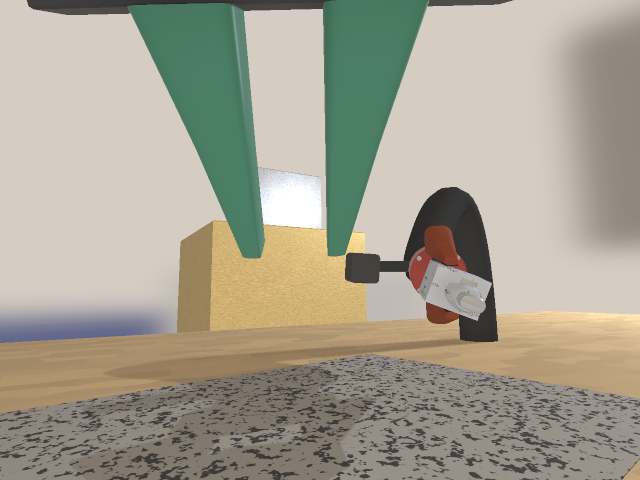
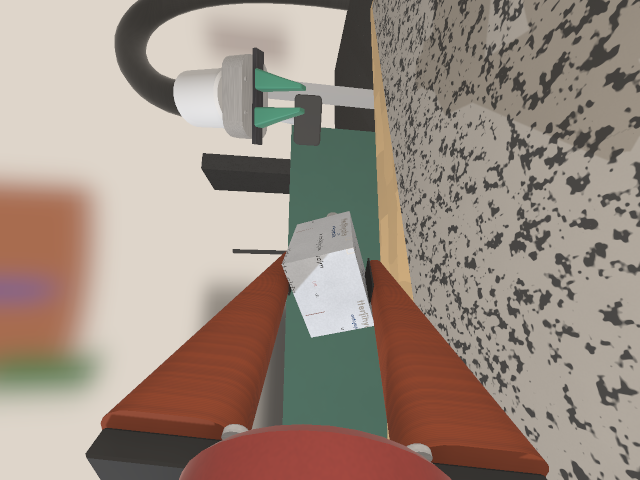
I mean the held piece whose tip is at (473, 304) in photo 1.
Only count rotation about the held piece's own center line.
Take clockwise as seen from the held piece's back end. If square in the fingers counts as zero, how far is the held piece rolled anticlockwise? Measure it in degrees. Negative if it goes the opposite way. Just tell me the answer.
21
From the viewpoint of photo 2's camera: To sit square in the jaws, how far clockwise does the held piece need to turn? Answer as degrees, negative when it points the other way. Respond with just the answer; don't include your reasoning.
21
